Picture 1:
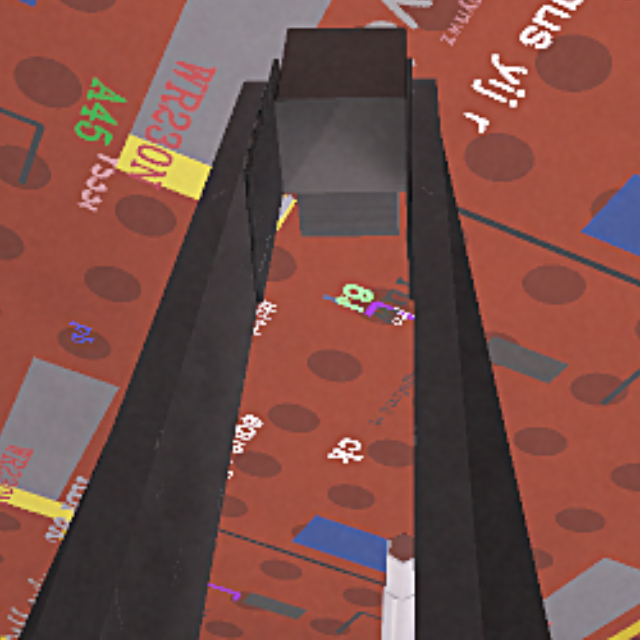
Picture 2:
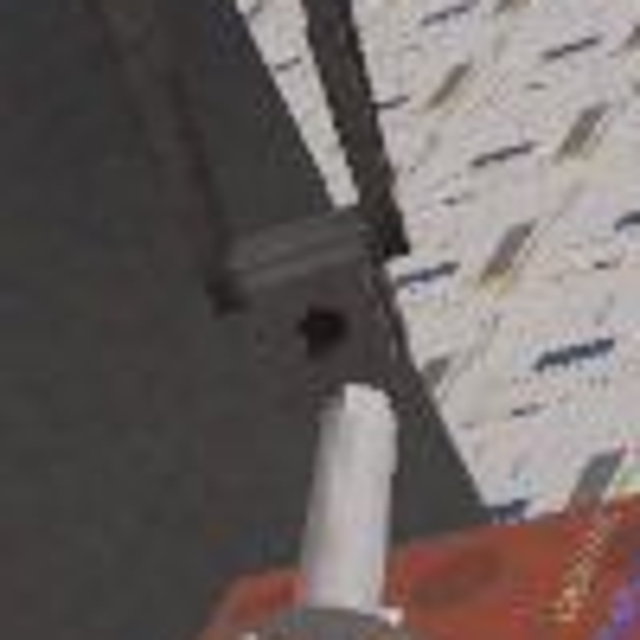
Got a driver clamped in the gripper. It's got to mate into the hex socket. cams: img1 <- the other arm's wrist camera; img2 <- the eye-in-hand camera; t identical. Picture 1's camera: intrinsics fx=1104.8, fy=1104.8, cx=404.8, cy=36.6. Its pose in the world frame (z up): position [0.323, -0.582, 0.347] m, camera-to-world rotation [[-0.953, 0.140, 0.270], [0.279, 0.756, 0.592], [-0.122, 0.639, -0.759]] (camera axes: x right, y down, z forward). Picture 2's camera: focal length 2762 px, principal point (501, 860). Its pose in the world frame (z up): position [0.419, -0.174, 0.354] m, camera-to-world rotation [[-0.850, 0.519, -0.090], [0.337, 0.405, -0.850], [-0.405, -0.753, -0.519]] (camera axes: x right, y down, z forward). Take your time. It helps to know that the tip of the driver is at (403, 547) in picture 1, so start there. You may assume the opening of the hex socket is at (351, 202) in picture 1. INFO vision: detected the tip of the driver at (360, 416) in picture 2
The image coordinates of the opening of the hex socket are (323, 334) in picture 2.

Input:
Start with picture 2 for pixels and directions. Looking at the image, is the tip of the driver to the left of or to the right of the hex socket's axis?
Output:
right
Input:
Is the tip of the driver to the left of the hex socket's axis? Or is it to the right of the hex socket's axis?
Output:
right
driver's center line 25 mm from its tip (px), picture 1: (399, 630)
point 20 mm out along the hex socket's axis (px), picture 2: (323, 377)
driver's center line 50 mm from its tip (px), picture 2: (336, 606)
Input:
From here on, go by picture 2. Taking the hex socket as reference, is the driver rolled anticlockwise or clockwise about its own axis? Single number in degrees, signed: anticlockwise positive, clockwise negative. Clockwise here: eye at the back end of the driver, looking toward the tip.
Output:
1
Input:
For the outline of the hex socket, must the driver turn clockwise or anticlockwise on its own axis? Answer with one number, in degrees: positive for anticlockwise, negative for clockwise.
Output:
-1
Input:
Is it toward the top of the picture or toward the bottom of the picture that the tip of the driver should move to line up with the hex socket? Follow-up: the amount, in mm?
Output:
down, 9.1 mm
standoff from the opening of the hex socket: 69.9 mm
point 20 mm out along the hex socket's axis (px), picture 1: (358, 303)
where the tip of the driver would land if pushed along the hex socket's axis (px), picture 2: (351, 254)
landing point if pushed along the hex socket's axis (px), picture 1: (393, 237)
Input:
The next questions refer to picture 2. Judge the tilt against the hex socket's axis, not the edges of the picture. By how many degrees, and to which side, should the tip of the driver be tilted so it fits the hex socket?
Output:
3° to the left
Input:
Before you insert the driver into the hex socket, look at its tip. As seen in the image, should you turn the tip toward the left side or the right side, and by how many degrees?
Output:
The left side, 3 degrees
